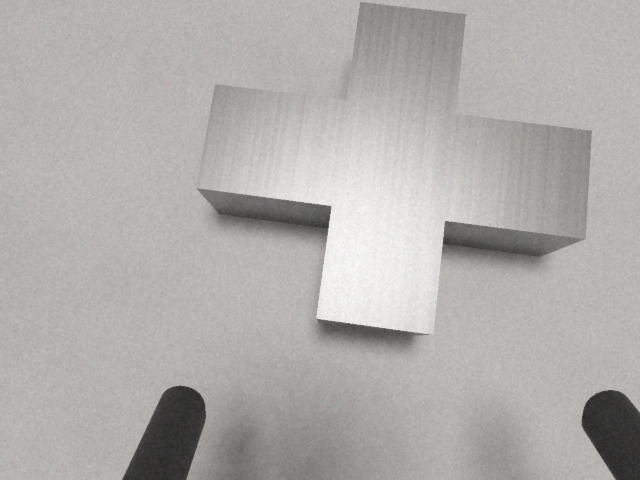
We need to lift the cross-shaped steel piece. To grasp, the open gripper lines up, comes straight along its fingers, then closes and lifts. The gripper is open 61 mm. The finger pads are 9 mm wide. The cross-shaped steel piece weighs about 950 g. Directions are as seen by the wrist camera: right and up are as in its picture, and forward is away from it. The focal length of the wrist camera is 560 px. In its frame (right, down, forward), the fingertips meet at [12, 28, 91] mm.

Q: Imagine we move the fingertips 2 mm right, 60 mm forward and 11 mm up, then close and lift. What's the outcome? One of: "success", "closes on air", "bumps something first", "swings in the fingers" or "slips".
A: swings in the fingers
